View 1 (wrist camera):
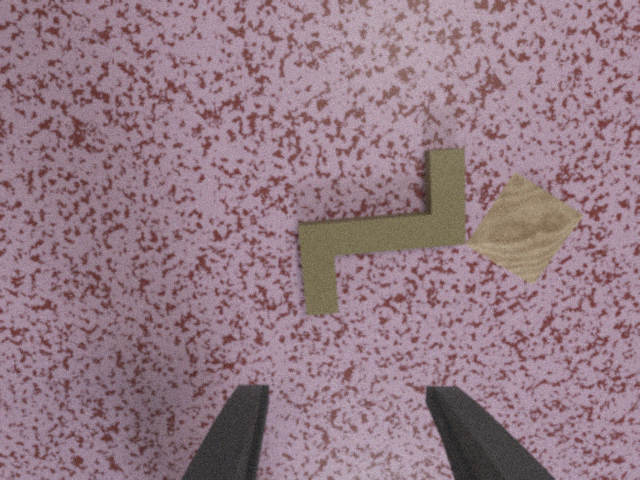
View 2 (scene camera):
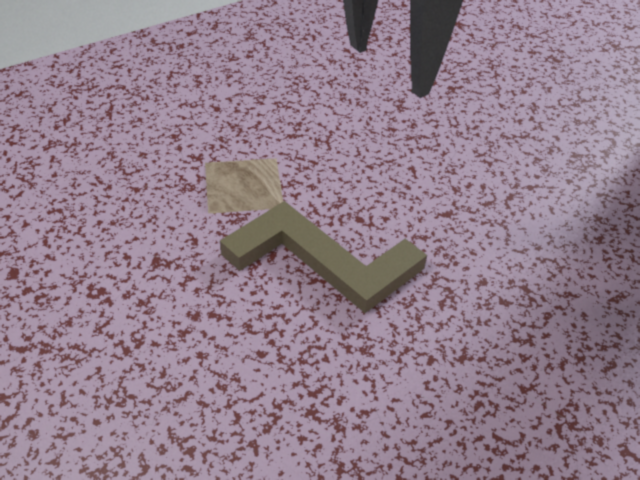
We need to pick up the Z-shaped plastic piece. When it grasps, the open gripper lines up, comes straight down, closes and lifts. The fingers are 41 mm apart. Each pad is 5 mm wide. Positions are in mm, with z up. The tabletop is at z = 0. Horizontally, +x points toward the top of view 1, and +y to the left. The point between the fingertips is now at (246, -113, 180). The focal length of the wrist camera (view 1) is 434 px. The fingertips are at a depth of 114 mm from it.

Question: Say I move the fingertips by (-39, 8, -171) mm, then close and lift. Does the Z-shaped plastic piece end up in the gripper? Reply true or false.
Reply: true

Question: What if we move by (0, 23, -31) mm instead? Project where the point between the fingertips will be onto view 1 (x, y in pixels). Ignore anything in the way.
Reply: (269, 340)

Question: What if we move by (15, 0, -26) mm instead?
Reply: (341, 303)

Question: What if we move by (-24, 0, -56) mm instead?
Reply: (335, 369)
